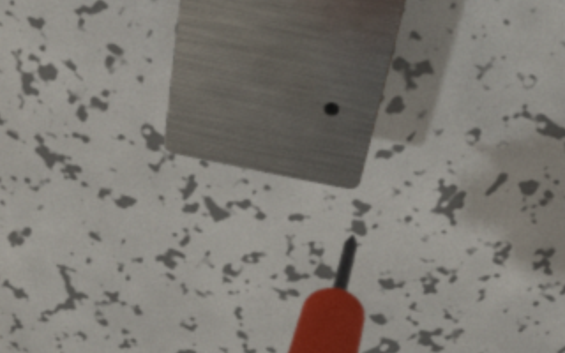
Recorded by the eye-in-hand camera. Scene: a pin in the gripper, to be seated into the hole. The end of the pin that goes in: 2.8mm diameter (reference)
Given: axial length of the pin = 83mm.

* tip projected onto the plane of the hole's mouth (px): (360, 149)
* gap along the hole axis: 33.0 mm
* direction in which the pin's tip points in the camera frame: [0.18, -0.31, 0.93]
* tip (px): (353, 235)
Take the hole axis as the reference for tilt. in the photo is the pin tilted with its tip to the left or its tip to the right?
right
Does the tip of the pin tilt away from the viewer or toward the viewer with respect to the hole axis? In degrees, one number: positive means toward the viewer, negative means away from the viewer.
-10
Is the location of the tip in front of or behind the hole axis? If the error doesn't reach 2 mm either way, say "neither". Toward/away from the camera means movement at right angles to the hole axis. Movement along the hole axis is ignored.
behind
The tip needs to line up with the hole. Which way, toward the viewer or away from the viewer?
toward
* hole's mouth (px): (331, 109)
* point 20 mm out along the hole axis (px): (324, 156)
